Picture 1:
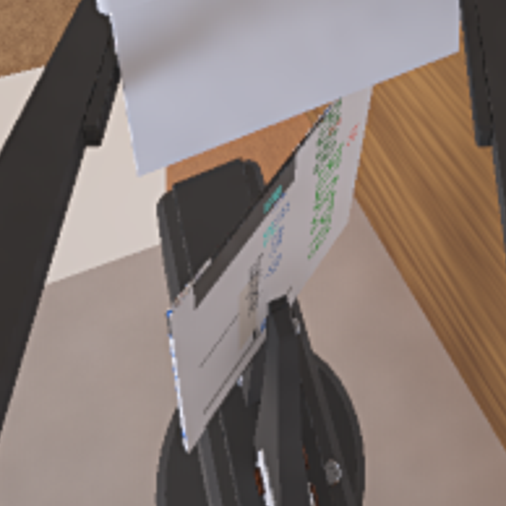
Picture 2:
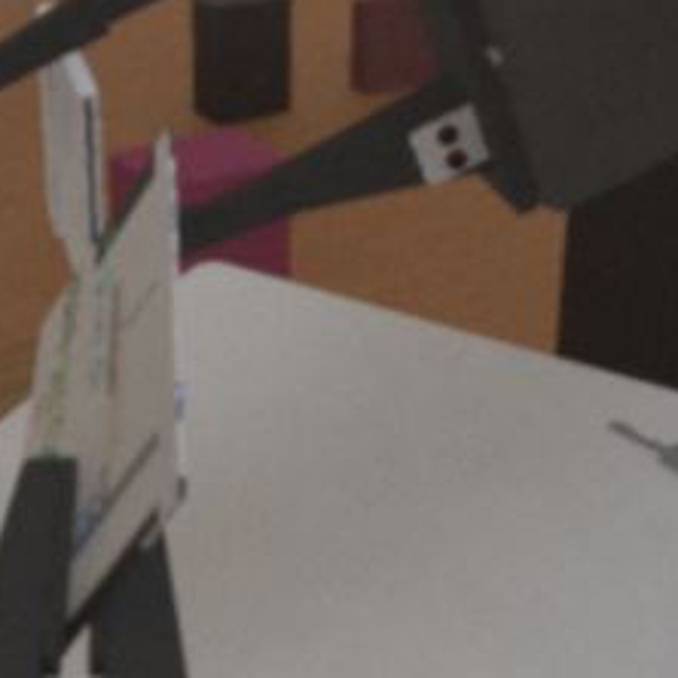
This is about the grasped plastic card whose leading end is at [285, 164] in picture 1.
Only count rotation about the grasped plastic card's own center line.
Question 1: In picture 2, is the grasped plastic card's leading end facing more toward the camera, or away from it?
Away
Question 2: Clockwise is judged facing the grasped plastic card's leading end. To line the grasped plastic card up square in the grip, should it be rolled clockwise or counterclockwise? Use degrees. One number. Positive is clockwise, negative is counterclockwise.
30
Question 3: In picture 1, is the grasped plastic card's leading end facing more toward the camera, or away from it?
Toward
